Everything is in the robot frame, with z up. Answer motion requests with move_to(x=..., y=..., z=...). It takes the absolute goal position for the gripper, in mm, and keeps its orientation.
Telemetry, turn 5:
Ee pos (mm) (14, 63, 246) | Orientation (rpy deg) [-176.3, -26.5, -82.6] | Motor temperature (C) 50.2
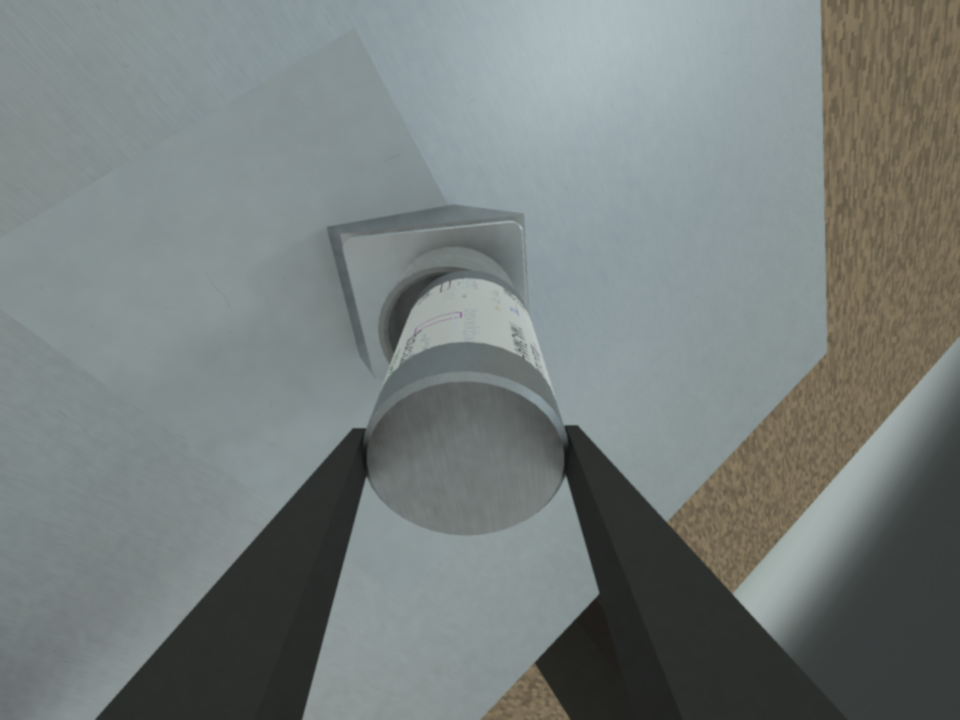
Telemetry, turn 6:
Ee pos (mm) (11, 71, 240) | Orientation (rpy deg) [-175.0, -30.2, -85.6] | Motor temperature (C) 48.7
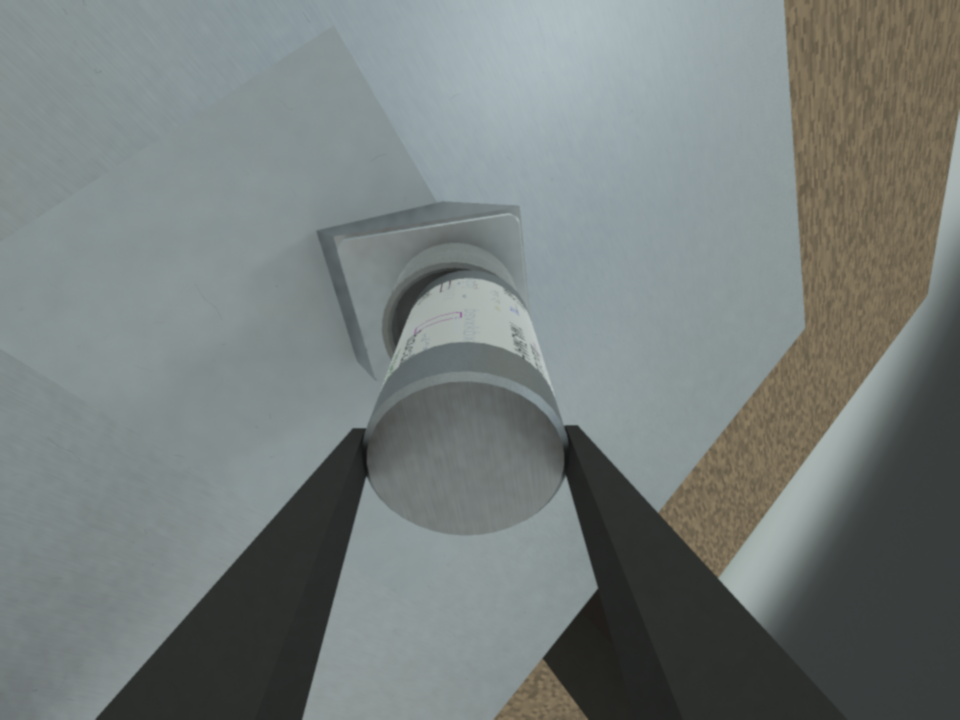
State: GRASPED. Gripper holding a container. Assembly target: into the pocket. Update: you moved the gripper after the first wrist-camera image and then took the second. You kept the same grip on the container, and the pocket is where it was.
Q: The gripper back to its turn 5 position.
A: move_to(x=14, y=63, z=246)
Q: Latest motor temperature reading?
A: 48.7 C
